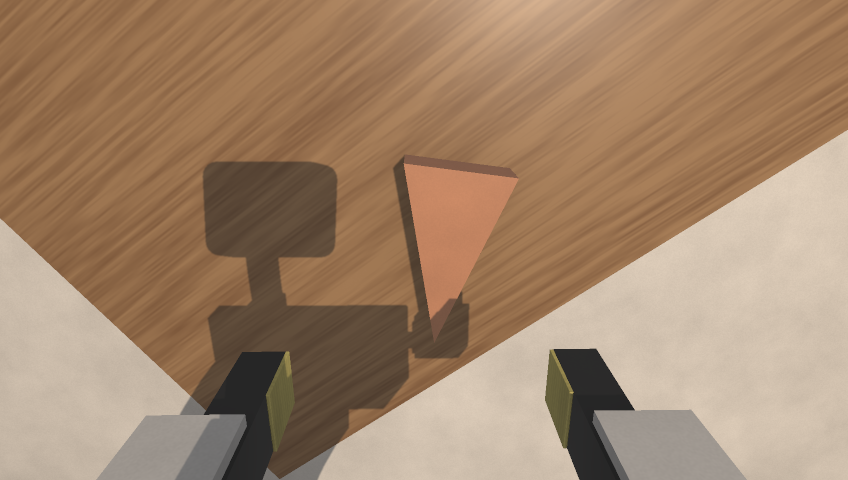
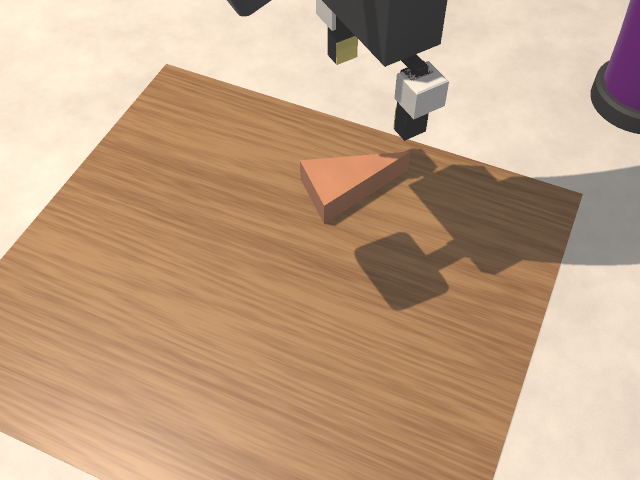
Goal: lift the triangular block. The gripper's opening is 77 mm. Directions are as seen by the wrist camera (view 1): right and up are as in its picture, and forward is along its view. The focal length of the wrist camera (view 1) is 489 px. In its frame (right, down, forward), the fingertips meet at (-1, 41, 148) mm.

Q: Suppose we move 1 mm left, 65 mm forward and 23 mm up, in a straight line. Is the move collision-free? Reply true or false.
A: true

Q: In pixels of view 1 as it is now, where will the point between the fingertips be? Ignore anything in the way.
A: (419, 280)

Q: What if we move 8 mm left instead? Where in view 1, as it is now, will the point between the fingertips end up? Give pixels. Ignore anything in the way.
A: (394, 376)

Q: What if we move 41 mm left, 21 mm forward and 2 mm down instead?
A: (300, 366)
